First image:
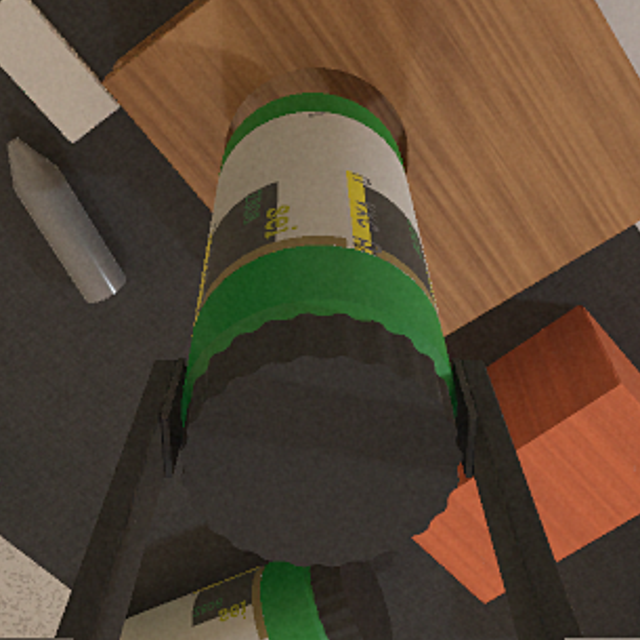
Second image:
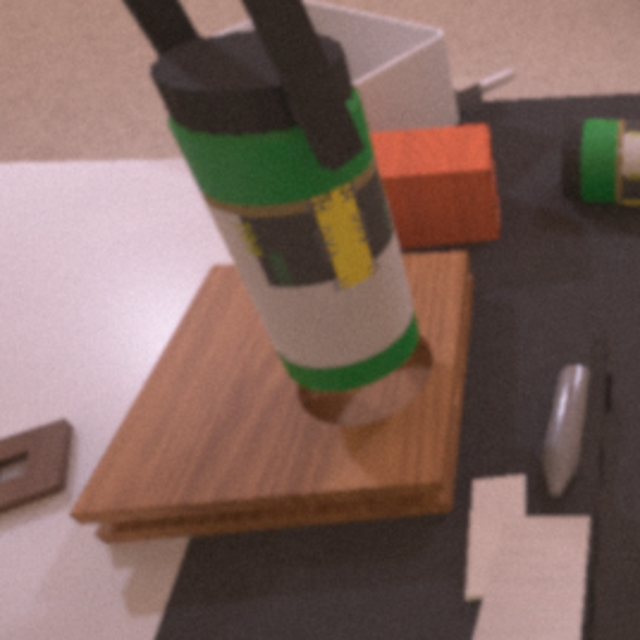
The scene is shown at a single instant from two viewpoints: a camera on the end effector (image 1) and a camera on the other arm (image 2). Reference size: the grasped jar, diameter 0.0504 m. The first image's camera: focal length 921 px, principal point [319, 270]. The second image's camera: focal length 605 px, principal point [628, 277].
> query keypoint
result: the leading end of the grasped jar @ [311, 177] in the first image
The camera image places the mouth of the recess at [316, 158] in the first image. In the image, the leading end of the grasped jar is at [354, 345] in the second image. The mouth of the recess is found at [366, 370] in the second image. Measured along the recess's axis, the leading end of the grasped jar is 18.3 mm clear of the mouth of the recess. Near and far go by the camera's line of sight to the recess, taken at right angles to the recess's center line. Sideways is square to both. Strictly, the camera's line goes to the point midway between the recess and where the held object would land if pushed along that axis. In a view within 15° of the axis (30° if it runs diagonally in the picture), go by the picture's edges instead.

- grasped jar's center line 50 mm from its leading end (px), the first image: [314, 270]
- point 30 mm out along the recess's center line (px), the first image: [316, 199]
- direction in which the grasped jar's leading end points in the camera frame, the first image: [-0.02, -0.52, 0.86]
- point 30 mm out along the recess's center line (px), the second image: [346, 322]
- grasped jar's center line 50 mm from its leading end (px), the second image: [318, 245]
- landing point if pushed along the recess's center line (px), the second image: [366, 374]
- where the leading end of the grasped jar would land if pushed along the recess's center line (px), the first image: [312, 153]
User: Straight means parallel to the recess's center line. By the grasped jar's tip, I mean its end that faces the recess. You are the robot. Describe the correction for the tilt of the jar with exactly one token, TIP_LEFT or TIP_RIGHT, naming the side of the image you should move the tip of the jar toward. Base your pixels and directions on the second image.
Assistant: TIP_RIGHT
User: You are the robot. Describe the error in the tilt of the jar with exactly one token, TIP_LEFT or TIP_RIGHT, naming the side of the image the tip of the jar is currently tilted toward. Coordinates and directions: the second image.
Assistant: TIP_LEFT
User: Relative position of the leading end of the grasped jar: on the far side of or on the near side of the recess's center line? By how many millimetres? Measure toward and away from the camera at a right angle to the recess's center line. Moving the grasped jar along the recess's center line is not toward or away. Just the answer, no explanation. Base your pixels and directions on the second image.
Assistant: near side, 1.9 mm
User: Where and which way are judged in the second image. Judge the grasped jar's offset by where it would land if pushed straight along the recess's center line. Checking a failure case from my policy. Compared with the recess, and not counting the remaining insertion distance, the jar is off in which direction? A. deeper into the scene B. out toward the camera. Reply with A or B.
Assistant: B
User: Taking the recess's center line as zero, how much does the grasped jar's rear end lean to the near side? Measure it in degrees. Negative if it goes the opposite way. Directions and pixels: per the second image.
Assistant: -2.3
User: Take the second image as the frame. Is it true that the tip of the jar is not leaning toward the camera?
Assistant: No
